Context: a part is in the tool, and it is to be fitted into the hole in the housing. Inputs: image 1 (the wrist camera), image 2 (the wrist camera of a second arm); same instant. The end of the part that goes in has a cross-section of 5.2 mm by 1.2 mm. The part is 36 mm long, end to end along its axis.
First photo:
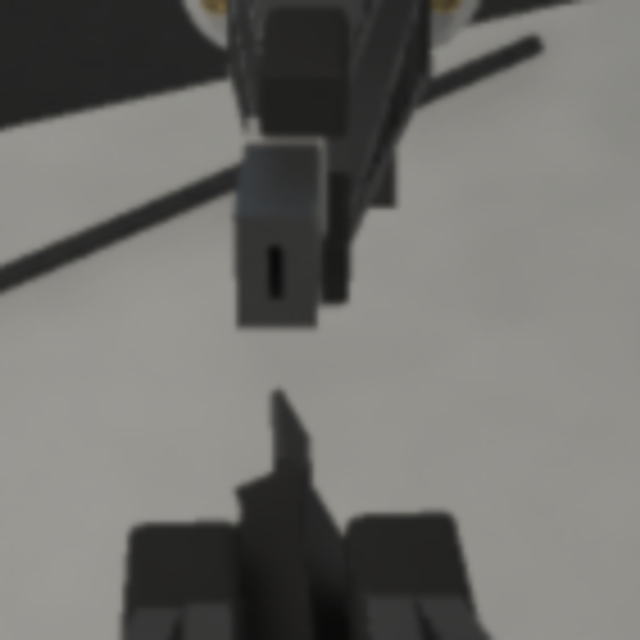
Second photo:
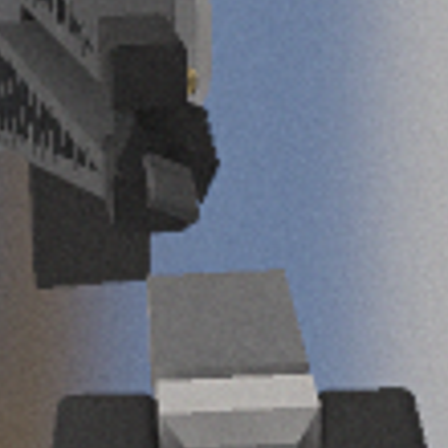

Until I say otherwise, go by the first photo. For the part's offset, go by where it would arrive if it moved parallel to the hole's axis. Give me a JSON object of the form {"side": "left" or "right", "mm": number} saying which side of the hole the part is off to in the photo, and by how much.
{"side": "right", "mm": 2.3}
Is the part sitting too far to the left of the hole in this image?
No
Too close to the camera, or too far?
Too close.
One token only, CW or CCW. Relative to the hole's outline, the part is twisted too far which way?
CCW
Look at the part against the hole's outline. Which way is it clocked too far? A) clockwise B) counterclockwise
B
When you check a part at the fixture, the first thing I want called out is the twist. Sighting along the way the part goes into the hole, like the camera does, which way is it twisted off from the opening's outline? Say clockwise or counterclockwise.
counterclockwise
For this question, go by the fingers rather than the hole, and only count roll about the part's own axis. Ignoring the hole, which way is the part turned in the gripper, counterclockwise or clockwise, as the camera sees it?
It's turned counterclockwise in the gripper.
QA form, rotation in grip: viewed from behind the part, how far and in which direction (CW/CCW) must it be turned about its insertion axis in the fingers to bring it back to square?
25° CW
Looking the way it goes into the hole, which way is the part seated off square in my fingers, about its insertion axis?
Counterclockwise
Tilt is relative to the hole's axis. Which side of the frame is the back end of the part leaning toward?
Right
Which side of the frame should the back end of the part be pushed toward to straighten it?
Left
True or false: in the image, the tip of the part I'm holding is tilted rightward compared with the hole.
False
